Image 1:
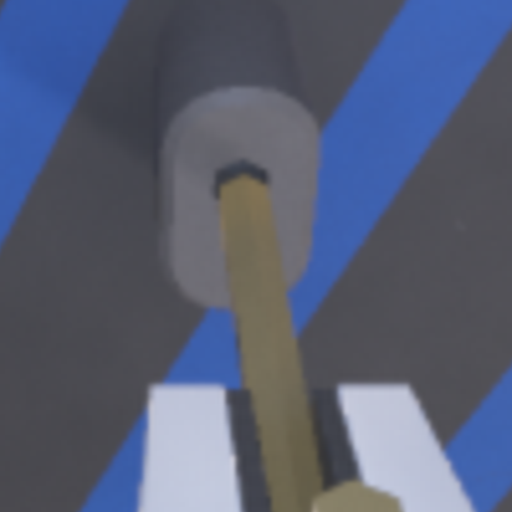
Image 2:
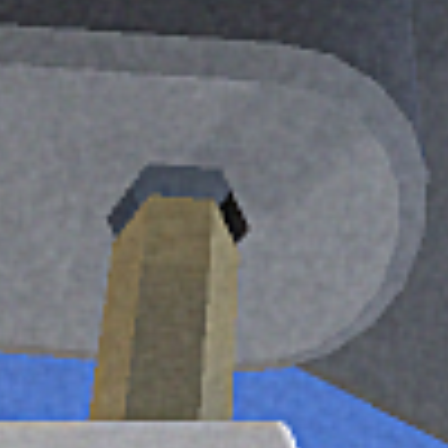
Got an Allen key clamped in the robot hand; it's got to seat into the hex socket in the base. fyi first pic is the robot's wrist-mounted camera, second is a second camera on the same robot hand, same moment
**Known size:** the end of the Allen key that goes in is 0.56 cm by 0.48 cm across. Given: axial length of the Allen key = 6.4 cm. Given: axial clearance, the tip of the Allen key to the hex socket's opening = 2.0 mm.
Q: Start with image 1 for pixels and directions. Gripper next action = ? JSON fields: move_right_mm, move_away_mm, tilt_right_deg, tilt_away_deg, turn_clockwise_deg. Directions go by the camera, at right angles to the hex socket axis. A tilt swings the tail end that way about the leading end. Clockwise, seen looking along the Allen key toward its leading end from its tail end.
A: {"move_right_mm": 0.0, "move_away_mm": 0.0, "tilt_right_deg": 0, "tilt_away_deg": 0, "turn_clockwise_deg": 0}
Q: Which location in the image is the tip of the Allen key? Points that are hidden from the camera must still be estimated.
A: [242, 196]
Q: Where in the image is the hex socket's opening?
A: [241, 184]
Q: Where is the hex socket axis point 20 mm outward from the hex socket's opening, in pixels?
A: [260, 311]
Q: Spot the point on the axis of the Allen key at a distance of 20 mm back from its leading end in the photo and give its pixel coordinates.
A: [263, 326]
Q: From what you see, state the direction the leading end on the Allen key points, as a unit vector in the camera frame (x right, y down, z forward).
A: [0.00, -0.52, 0.85]
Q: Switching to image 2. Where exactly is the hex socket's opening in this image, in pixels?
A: [177, 223]
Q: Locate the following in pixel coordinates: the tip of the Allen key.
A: [176, 244]
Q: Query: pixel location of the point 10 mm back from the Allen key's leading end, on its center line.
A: [165, 357]
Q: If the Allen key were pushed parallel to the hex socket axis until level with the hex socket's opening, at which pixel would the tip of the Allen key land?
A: [177, 223]
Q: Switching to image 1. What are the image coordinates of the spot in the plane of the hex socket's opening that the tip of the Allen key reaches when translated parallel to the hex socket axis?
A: [241, 184]
